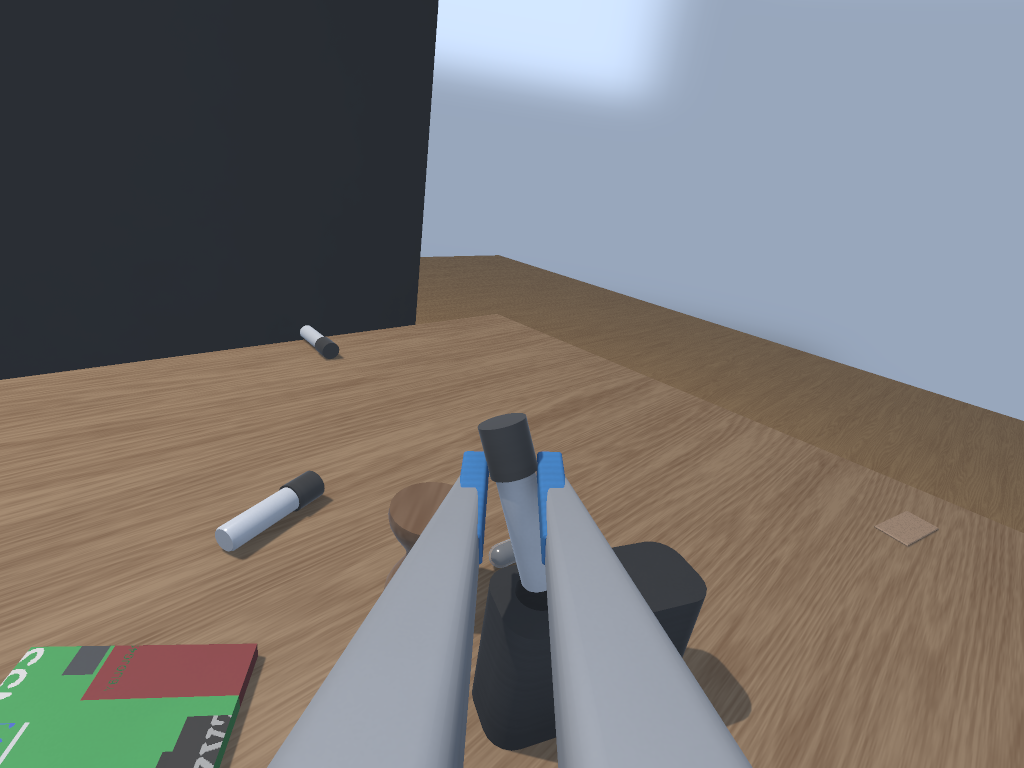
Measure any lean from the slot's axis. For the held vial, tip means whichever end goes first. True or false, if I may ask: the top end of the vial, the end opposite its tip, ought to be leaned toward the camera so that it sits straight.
True
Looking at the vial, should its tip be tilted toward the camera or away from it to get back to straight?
away
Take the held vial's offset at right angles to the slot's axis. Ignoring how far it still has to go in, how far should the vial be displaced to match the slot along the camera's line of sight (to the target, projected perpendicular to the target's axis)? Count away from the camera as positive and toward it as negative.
+2.4 mm
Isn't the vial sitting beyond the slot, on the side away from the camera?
No
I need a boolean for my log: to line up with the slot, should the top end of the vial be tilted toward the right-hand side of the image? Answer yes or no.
yes
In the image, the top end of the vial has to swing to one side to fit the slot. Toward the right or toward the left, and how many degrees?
Toward the right, 23°
